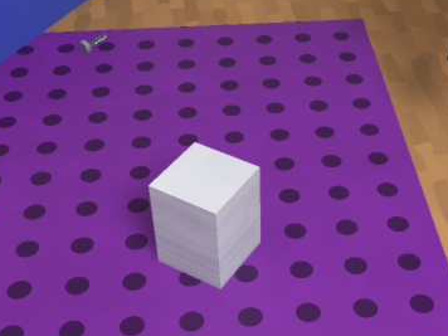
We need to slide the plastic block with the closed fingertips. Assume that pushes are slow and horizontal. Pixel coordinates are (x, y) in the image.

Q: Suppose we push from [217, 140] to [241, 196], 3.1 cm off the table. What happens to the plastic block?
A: It slides, and turns clockwise by about 30° (seen from above).

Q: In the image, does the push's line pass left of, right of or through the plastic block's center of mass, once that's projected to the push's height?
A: Right of it

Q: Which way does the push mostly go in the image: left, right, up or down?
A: down
